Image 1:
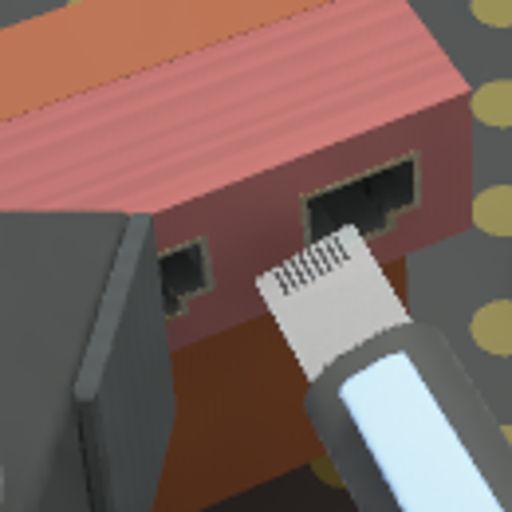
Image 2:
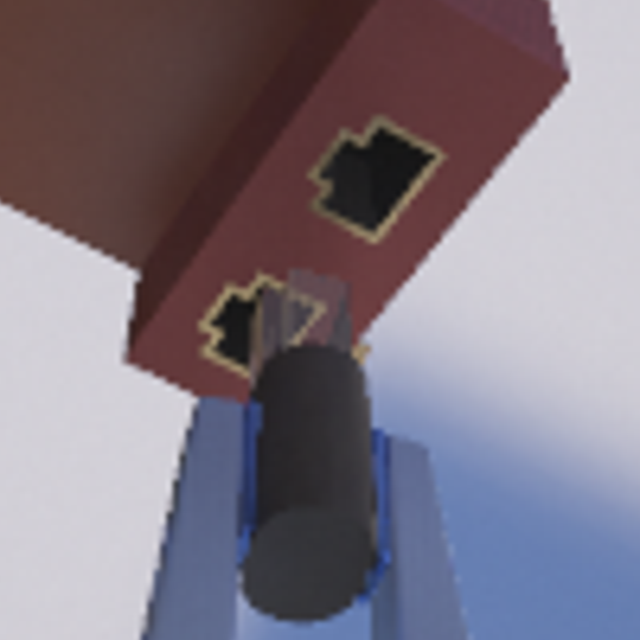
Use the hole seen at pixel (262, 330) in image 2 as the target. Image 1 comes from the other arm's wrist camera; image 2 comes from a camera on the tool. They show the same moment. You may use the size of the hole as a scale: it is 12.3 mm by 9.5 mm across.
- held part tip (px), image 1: x=312, y=266
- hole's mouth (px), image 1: x=361, y=201
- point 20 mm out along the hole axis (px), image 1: x=448, y=333
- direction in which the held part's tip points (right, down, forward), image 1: [-0.45, -0.69, 0.56]
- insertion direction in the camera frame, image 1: [-0.48, -0.69, 0.55]
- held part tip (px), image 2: x=305, y=314
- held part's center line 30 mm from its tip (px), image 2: x=306, y=496
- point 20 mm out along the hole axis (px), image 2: x=256, y=442
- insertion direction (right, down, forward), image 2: [0.04, -0.59, 0.81]
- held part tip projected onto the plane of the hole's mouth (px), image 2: x=306, y=282
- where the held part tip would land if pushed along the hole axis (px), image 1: x=287, y=226
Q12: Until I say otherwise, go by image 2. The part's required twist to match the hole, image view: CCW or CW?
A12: CW
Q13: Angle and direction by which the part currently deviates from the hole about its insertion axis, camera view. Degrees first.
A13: 15.8° counterclockwise
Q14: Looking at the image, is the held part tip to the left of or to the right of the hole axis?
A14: right
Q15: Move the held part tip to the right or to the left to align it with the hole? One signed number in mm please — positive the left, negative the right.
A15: 4.9
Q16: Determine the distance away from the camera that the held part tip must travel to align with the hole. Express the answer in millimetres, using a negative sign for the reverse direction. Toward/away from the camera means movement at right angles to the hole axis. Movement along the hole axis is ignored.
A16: 7.2
